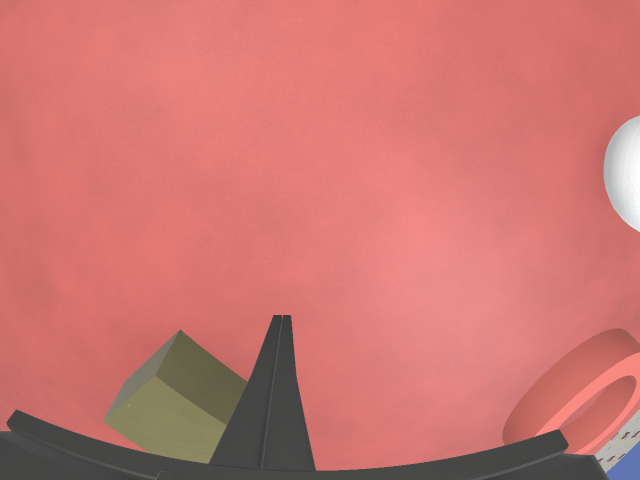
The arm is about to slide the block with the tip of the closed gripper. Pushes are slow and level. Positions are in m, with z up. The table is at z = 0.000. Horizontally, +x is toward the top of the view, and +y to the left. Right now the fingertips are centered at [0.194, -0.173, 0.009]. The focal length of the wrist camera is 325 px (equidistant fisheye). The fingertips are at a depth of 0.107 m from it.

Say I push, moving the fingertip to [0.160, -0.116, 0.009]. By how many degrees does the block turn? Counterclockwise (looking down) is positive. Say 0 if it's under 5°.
36

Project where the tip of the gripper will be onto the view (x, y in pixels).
[158, 388]

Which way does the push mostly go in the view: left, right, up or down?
left

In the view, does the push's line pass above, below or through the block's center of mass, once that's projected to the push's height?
Above it
